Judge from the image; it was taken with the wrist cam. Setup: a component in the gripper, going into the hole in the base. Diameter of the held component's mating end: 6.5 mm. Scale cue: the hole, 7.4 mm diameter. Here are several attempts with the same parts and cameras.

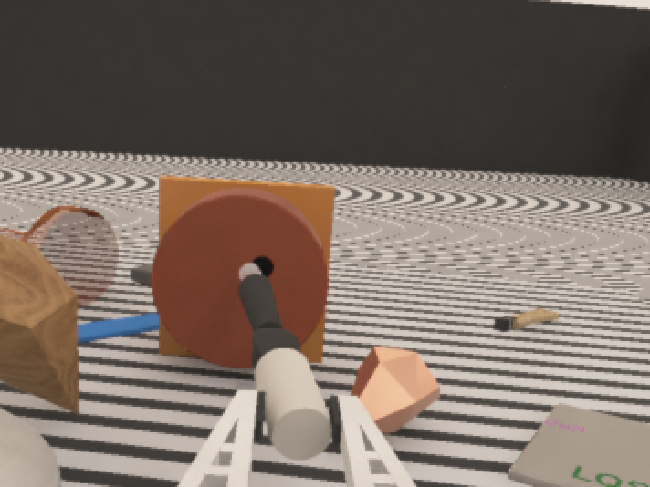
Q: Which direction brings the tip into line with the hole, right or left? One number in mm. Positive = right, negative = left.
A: 3
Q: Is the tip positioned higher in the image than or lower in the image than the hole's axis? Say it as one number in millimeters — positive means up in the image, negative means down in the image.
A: 0
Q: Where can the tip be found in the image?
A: (249, 273)

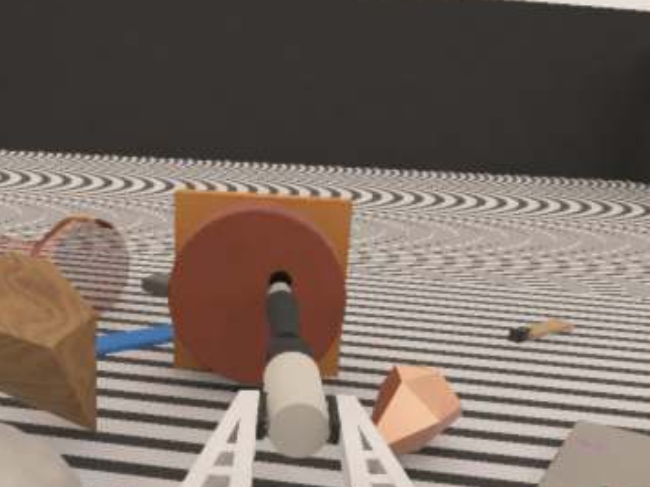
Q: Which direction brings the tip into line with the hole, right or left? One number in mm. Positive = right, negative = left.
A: 0
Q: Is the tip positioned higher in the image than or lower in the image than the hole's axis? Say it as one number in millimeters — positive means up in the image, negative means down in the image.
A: -2
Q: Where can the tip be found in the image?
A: (279, 292)

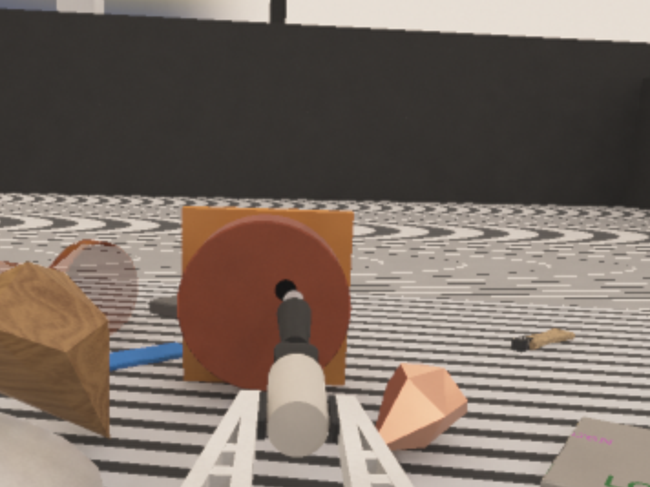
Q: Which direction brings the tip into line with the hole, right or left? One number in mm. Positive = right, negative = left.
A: -3
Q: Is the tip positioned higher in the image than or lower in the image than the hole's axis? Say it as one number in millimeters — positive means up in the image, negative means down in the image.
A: -1
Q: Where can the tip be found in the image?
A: (293, 300)

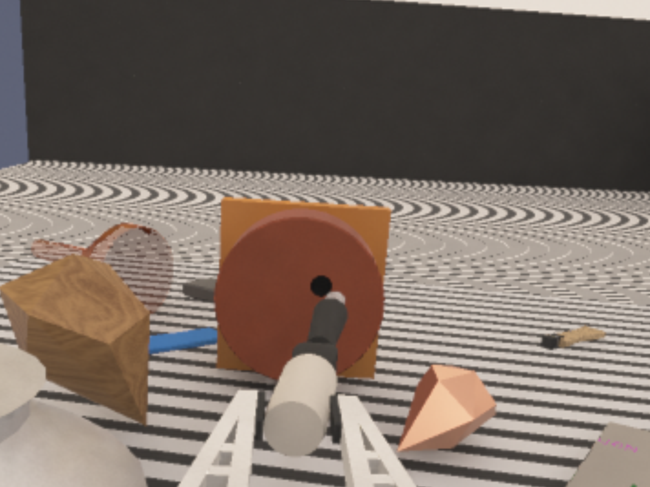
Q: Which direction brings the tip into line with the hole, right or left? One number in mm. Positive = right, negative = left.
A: -4
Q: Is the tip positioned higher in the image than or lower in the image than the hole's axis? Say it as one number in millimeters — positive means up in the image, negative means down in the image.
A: -1
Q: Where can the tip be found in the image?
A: (334, 301)

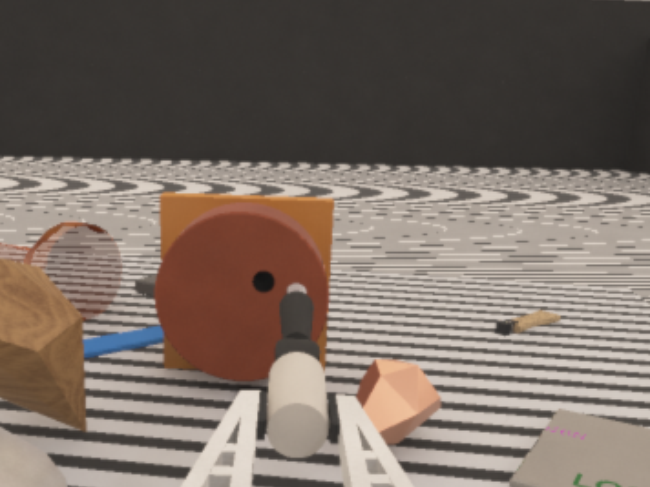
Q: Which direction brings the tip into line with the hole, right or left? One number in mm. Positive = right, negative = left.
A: -11
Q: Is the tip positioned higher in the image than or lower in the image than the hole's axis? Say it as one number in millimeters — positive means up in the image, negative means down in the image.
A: -1
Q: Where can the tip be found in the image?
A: (296, 293)

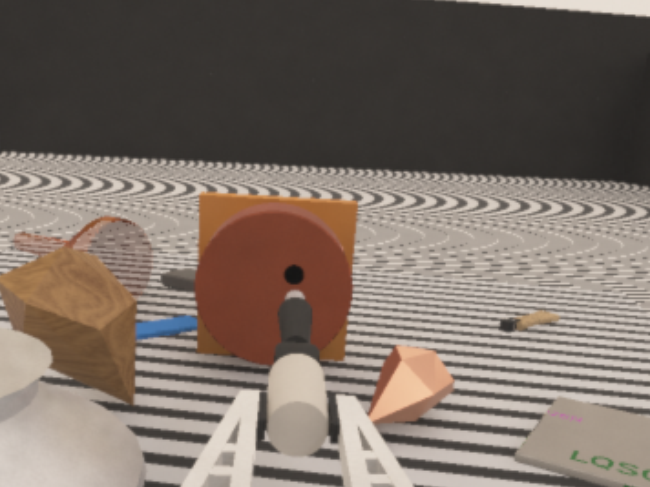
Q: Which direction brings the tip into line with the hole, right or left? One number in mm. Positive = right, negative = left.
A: 0
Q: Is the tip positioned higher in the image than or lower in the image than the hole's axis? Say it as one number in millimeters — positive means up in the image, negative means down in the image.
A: 0
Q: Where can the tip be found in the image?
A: (294, 300)

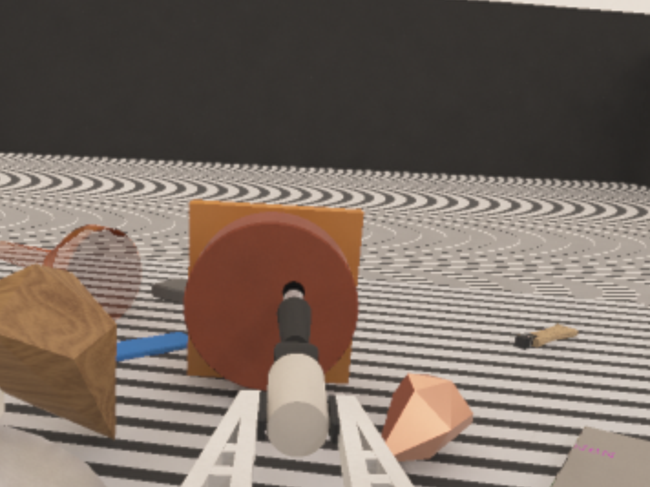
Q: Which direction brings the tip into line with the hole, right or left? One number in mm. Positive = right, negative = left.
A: 0
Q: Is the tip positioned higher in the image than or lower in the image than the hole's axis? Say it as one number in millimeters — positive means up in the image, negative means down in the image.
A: 0
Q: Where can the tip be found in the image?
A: (293, 299)

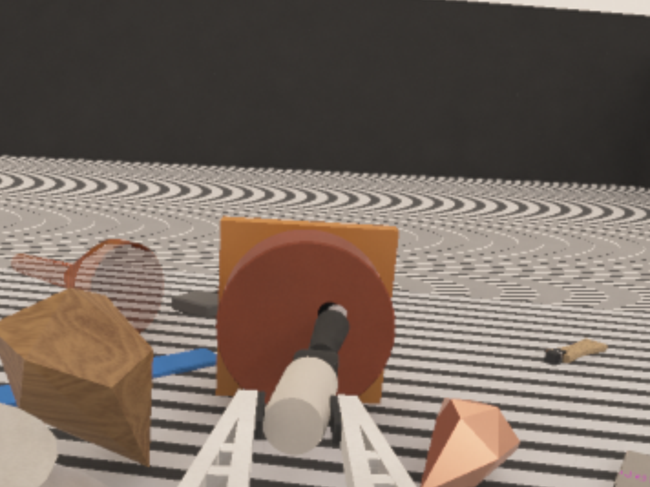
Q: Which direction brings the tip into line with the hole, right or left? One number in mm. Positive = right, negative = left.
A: -2
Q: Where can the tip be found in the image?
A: (336, 315)
